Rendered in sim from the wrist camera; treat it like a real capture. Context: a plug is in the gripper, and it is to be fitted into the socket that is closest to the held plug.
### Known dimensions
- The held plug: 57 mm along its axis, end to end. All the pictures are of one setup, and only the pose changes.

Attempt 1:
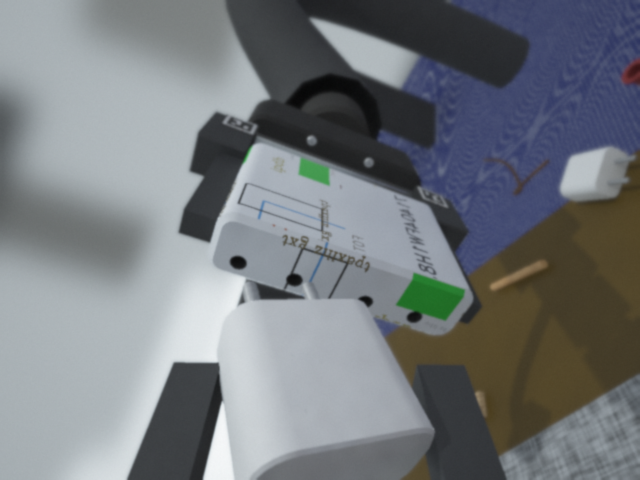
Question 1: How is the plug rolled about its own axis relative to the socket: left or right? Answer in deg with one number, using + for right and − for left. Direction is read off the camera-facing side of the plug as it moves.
-5

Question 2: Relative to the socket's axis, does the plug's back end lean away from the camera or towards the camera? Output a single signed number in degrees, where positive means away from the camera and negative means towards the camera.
+3

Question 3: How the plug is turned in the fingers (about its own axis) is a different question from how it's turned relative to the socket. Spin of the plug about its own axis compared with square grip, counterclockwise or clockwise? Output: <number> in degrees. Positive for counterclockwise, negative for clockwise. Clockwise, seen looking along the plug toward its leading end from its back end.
-17
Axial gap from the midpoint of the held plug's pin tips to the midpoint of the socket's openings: 7 mm

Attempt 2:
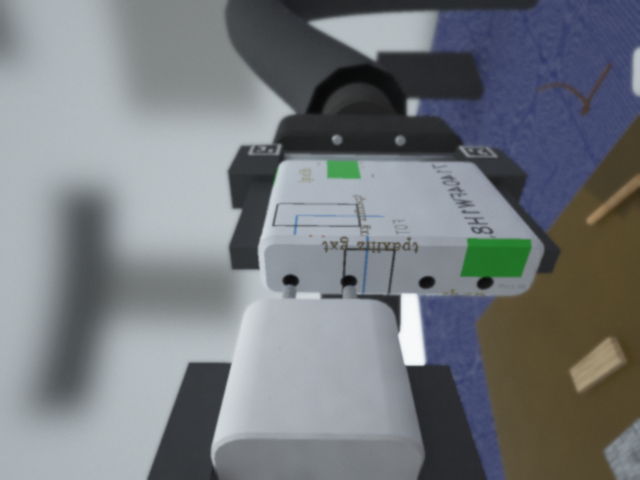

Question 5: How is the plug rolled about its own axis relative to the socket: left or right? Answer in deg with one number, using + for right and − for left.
0

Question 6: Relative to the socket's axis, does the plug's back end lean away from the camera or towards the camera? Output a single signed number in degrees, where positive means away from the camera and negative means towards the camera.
0

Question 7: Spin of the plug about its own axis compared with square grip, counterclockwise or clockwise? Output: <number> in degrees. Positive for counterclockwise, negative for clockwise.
0

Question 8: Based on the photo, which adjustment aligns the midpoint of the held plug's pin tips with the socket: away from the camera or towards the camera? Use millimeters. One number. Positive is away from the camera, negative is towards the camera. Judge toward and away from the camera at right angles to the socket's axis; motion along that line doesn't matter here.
0
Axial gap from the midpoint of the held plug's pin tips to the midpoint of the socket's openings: 4 mm

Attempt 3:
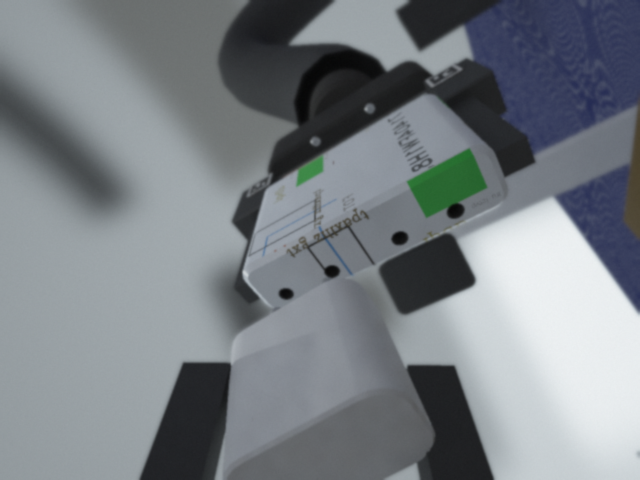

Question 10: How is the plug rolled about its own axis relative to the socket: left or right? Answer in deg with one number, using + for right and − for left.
+1

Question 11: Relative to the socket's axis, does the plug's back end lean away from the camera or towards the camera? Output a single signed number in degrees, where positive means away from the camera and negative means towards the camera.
-6

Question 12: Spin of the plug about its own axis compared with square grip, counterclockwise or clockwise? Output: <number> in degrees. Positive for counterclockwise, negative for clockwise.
+31

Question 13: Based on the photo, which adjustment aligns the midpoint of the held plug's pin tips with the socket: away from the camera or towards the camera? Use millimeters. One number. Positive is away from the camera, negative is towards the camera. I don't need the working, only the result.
+3
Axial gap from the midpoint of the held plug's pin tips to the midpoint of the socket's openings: 11 mm
